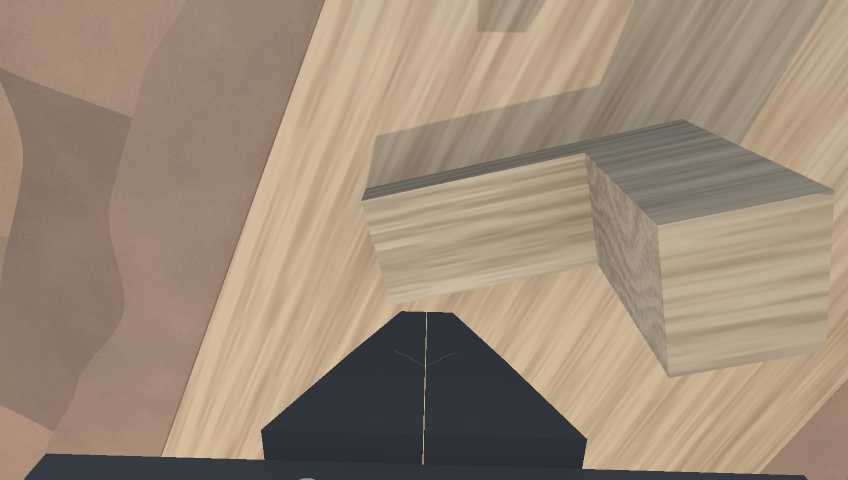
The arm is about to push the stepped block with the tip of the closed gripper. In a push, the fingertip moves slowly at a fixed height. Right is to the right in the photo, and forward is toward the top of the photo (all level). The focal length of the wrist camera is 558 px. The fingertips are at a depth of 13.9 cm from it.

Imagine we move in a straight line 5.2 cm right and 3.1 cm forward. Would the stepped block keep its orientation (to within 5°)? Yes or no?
No

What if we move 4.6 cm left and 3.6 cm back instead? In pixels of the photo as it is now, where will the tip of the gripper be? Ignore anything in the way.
(258, 448)

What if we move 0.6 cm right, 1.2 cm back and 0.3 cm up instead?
(448, 388)

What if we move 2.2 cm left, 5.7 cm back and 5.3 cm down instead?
(369, 389)

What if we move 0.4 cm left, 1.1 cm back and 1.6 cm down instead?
(414, 340)
